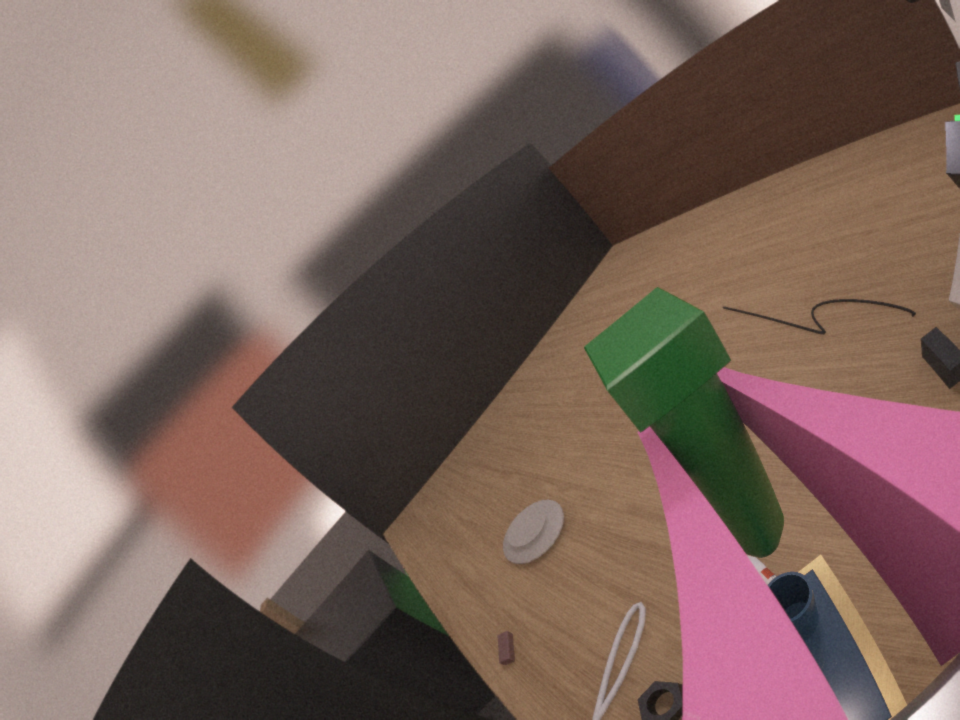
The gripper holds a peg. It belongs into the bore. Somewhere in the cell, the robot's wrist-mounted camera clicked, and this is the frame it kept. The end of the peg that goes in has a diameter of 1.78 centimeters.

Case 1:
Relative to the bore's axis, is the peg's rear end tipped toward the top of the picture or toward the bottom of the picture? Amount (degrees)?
up, 1.0°
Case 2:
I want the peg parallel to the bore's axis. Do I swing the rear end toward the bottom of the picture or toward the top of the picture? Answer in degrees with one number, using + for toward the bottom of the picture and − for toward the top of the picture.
1.0
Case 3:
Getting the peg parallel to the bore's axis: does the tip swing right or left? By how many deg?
0.0°
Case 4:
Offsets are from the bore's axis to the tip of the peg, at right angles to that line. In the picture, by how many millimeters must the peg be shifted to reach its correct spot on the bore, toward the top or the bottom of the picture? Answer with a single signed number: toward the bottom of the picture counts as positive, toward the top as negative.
+8 mm
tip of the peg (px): (763, 541)
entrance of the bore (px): (786, 597)
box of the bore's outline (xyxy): [764, 574, 809, 620]
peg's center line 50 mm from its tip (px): (714, 450)
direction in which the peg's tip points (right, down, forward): [0.67, 0.70, 0.22]
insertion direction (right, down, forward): [0.67, 0.70, 0.24]
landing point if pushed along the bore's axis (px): (781, 579)
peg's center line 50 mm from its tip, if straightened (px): (716, 452)
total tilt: 1.0°
